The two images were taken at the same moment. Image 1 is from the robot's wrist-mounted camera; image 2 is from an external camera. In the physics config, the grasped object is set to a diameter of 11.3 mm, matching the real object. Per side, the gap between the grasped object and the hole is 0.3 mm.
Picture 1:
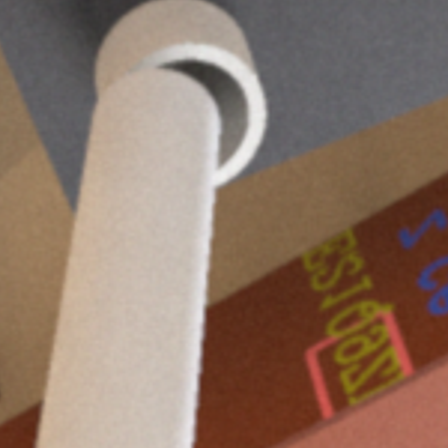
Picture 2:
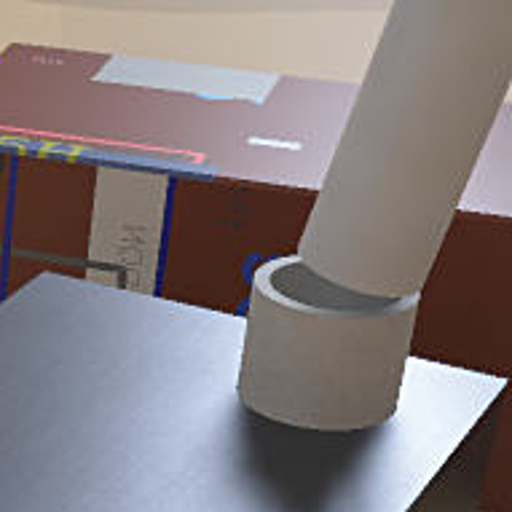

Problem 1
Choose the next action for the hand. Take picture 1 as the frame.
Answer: Tilt the grasped object's back end 10° right and 4° closer to the camera, pivoting on its leading end. Shift the grasped object 2.6 mm right and 1.7 mm farther from the camera. Then guide it straight in.
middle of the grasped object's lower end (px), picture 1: (155, 126)
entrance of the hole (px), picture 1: (184, 121)
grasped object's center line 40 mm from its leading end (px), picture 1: (120, 402)
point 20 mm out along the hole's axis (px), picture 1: (210, 222)
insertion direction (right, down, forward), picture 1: [0.00, -0.63, 0.78]
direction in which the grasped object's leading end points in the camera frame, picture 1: [0.15, -0.70, 0.69]
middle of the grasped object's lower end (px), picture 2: (360, 266)
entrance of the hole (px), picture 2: (336, 285)
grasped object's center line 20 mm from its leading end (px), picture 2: (448, 52)
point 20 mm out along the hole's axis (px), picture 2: (375, 68)
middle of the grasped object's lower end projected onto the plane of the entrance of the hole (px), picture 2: (354, 298)
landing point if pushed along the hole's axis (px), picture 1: (152, 111)

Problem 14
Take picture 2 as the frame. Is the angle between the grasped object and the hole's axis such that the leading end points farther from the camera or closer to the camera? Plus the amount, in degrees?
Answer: 0°
